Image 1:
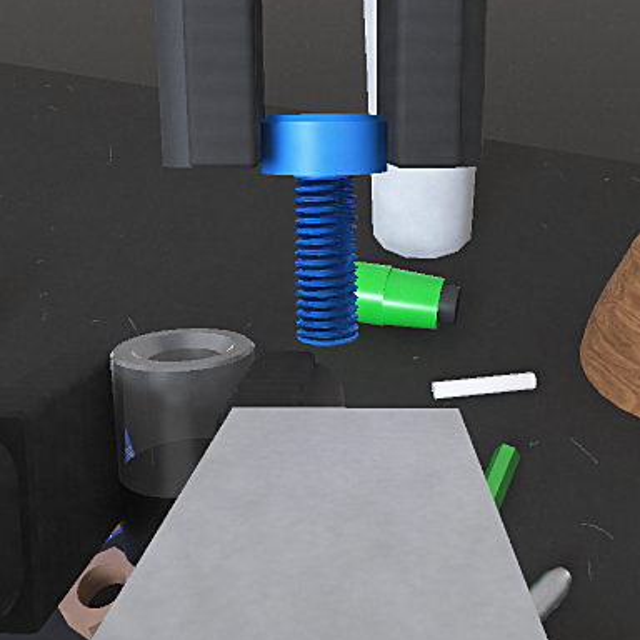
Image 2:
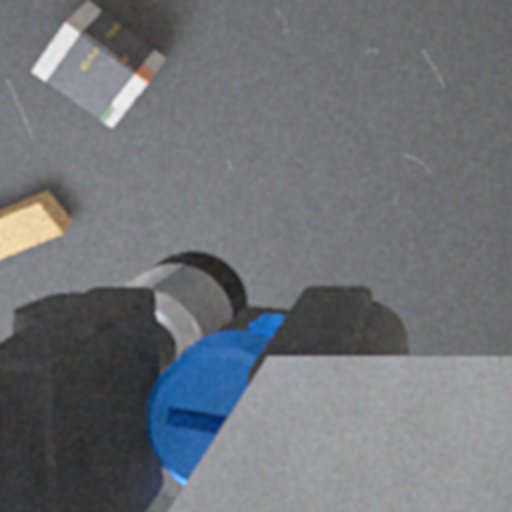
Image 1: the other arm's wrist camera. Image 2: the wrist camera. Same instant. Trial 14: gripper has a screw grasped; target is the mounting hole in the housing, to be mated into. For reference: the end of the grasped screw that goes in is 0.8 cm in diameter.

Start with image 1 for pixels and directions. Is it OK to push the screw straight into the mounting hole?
Not yet. Shift the screw 17.8 mm to the left. Then slide it straight in.
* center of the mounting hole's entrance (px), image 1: (183, 346)
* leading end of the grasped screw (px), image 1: (327, 337)
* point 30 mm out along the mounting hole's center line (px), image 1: (170, 95)
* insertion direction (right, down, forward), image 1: [0.00, 0.98, 0.19]
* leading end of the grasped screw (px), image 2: (274, 343)
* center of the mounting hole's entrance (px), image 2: (138, 353)
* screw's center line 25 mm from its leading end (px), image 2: (225, 414)
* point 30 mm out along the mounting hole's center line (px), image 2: (32, 448)
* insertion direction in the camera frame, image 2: [0.02, -0.10, 1.00]
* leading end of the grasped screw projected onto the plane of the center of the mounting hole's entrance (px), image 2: (274, 342)
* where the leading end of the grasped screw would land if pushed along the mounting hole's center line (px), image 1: (327, 338)
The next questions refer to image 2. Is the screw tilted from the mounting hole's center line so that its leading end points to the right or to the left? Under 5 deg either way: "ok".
ok
